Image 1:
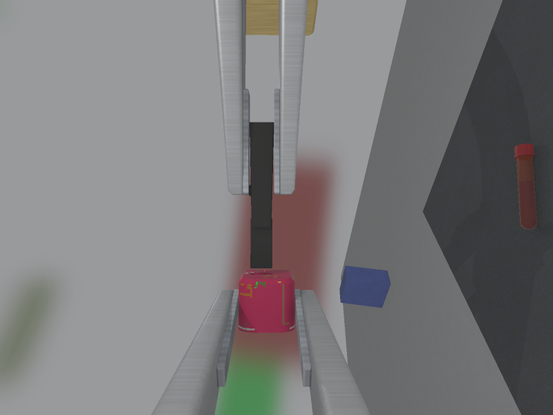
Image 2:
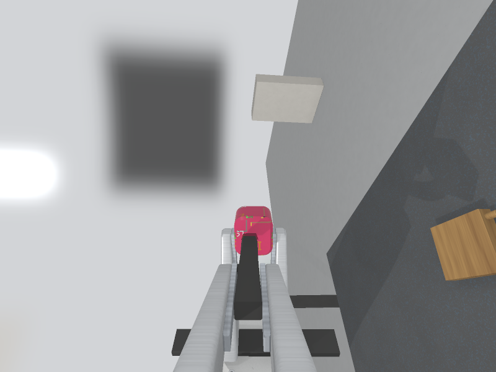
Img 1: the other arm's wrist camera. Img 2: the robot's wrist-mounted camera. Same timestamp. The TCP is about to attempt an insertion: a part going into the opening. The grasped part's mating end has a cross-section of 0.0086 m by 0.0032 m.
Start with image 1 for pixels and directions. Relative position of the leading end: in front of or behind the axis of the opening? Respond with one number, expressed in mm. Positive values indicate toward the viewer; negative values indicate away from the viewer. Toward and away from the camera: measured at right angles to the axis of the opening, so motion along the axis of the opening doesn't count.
0.0
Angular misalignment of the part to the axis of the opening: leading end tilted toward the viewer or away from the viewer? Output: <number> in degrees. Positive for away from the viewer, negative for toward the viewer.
0
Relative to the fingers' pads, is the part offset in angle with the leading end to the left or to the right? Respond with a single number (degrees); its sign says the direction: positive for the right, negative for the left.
0
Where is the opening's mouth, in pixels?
(261, 273)
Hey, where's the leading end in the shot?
(261, 267)
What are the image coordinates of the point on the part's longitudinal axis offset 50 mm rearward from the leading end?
(262, 142)
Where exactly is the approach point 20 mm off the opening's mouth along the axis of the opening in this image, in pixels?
(261, 223)
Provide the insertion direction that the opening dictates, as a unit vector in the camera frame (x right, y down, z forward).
[0.00, 1.00, -0.04]
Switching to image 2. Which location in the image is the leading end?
(249, 238)
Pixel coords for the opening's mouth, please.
(249, 236)
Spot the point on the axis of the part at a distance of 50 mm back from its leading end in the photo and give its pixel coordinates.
(248, 297)
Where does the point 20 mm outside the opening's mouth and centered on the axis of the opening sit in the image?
(249, 254)
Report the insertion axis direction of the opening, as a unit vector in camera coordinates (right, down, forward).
[0.02, -0.24, 0.97]
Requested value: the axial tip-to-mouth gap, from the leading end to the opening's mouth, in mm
2.4 mm
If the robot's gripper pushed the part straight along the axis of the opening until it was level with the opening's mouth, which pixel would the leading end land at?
(249, 236)
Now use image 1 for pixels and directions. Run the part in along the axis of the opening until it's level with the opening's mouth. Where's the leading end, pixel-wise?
(261, 273)
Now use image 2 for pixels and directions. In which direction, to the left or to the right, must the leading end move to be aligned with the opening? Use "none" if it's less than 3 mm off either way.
none
